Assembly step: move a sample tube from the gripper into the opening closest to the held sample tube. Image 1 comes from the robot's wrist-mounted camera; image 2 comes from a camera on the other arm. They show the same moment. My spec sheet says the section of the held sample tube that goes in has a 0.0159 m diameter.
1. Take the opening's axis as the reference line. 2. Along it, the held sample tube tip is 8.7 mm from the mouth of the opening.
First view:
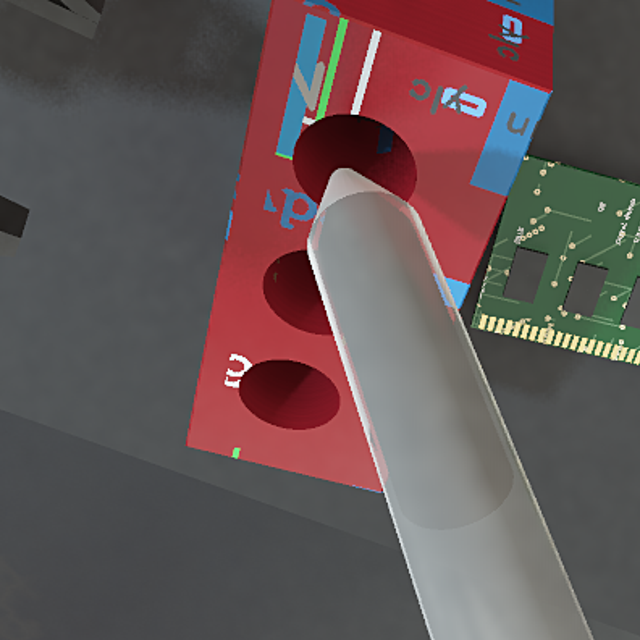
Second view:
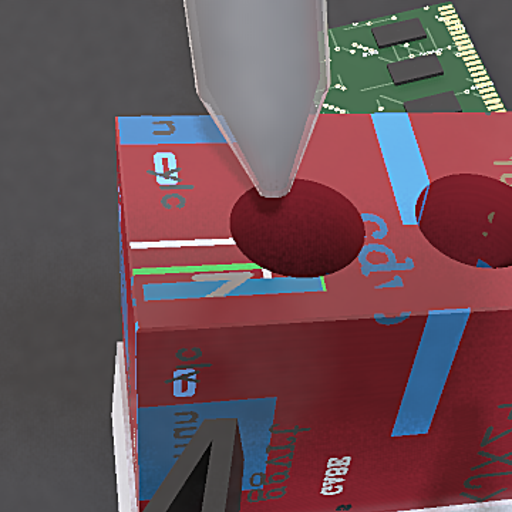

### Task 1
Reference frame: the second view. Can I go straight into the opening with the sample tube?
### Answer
No. Swing the sample tube's back end 11° to the right and 15° toward the viewer, pivoting on its tip. Shift the sample tube 4 mm to the right and 3 mm away from the viewer. Then slide it straight in.
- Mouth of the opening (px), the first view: [355, 169]
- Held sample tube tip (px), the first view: [343, 180]
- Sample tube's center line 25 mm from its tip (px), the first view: [385, 294]
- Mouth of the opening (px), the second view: [298, 226]
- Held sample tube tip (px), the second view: [274, 190]
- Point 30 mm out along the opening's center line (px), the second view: [325, 43]
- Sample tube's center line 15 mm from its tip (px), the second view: [263, 78]
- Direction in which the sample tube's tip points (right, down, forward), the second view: [0.03, 0.80, 0.60]
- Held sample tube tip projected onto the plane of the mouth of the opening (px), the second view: [268, 237]
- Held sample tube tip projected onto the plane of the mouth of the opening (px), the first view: [350, 142]
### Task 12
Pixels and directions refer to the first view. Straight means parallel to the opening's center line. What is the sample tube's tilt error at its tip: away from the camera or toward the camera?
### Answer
The tip is off by 6° away from the camera.
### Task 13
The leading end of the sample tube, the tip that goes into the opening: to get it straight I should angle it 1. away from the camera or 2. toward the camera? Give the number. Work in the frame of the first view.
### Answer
2
